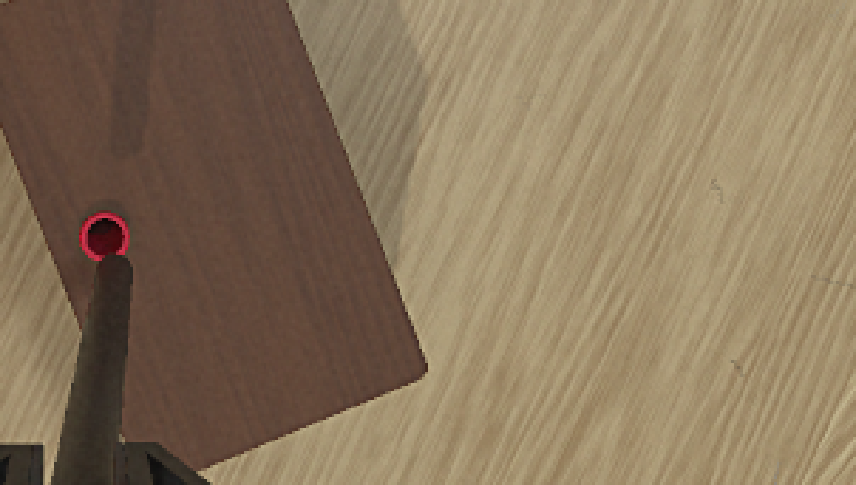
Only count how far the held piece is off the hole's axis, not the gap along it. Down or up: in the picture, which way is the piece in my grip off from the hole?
down
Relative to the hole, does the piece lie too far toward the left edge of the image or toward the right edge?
It lies too far toward the right edge.
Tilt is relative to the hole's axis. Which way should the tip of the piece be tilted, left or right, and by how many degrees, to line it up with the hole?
Left, 6 degrees
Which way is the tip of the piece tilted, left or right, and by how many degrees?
Right, 6 degrees
